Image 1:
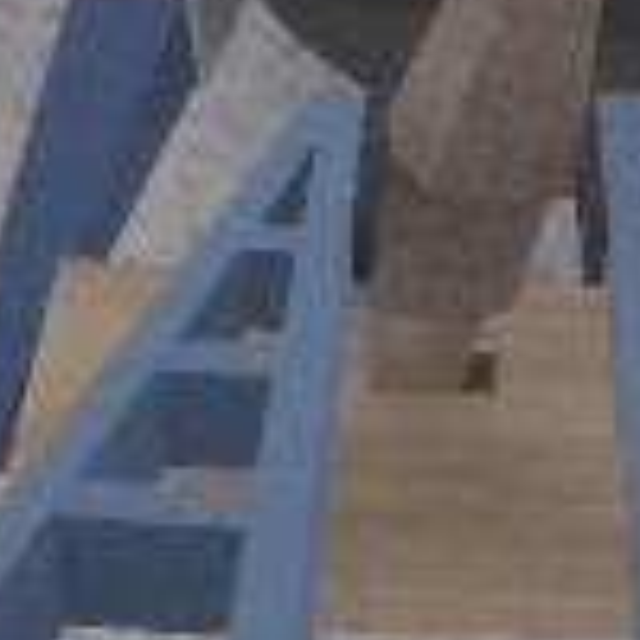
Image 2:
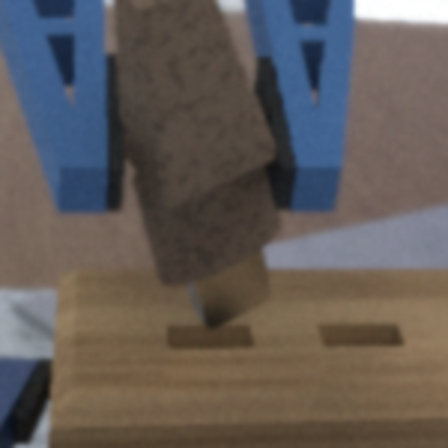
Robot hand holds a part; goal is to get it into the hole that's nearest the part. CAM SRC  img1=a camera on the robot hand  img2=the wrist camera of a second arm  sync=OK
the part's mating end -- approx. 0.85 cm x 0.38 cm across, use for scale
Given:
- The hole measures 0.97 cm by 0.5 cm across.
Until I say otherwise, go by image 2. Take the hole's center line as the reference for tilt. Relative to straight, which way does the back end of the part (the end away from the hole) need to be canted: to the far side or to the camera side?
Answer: Far side
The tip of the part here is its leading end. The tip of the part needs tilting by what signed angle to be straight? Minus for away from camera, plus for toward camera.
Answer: +17°
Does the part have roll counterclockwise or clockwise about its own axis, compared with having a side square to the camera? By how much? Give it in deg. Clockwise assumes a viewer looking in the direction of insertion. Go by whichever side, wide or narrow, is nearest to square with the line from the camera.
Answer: counterclockwise, 18°
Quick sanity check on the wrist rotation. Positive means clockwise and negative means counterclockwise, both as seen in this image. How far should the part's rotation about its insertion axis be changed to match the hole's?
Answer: 21°
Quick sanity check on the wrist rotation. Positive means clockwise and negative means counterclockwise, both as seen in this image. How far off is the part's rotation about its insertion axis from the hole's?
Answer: -21°
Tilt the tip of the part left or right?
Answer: Left
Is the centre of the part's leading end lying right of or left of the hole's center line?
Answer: right
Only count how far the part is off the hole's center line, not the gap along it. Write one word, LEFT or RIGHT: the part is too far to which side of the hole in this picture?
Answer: RIGHT
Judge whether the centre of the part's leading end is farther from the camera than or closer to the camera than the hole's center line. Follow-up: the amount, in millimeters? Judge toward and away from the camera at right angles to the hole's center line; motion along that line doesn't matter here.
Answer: farther, 3 mm
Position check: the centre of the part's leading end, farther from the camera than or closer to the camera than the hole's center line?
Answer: farther
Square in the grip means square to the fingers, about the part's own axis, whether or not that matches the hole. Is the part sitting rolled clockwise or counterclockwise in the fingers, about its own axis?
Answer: counterclockwise
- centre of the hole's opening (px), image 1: (441, 371)
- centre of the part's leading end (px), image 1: (407, 381)
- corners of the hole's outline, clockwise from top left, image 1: (388, 348), (497, 352), (496, 394), (384, 391)
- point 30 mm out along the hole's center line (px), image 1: (438, 134)
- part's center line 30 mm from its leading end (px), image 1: (498, 92)
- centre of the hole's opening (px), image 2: (210, 337)
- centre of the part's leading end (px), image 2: (233, 307)
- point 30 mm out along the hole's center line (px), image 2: (227, 90)
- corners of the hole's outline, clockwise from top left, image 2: (166, 325), (250, 325), (255, 348), (168, 349)
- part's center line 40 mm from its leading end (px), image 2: (170, 25)
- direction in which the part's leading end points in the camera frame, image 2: [0.11, 0.82, 0.57]
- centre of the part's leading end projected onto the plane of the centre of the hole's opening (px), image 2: (232, 323)
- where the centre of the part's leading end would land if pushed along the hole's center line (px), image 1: (408, 396)
